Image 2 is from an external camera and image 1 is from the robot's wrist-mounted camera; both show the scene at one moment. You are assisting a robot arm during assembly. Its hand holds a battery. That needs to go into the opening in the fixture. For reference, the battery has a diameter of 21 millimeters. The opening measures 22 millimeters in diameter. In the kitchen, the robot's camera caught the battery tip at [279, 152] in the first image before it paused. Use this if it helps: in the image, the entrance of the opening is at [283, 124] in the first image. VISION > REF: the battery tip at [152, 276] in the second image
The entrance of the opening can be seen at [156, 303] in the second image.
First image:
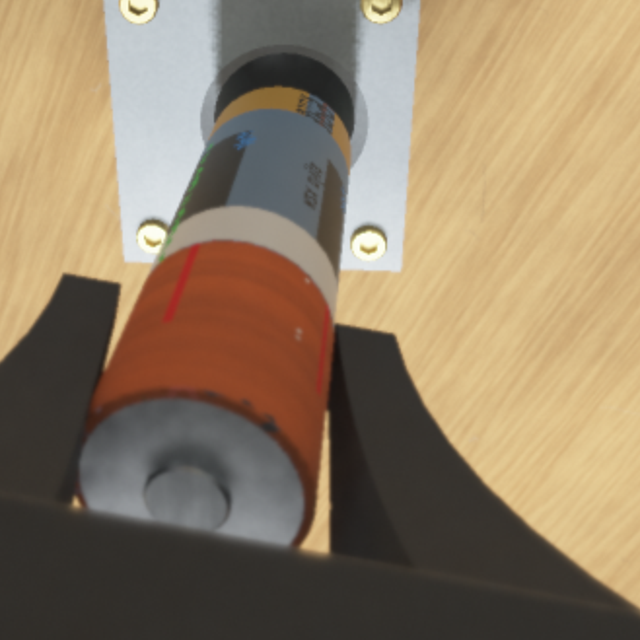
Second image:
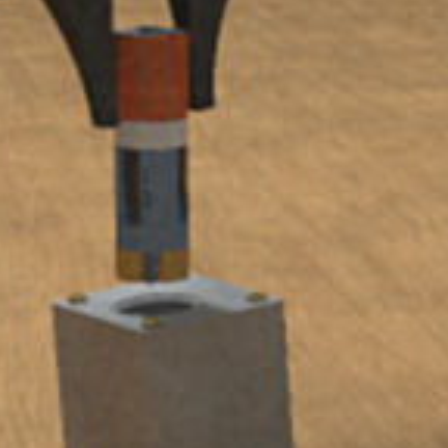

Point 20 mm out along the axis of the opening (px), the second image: [151, 235]
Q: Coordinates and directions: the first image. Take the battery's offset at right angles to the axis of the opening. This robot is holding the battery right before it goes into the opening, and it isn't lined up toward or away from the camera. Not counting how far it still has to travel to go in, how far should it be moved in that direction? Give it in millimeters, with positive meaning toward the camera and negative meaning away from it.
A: +1 mm
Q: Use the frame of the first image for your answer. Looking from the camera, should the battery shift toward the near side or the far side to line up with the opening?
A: Near side
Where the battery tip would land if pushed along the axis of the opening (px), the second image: [154, 302]
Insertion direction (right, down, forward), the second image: [0.05, 0.98, 0.20]
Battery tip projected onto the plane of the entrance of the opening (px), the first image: [281, 132]
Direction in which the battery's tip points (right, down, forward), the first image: [0.21, -0.43, 0.88]
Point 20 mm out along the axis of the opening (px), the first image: [277, 182]
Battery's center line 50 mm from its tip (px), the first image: [226, 350]
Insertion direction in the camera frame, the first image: [0.14, -0.44, 0.89]
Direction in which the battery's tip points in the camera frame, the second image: [-0.01, 0.99, 0.17]
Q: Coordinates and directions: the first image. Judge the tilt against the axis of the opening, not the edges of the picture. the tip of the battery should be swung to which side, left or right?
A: left
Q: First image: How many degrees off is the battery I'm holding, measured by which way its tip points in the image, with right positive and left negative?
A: 4°
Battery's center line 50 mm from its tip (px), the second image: [150, 102]
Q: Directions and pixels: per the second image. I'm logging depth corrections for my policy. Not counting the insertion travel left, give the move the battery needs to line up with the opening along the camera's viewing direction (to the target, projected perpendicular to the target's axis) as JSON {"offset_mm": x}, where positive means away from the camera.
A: {"offset_mm": -1}
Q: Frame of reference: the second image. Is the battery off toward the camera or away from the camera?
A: away from the camera
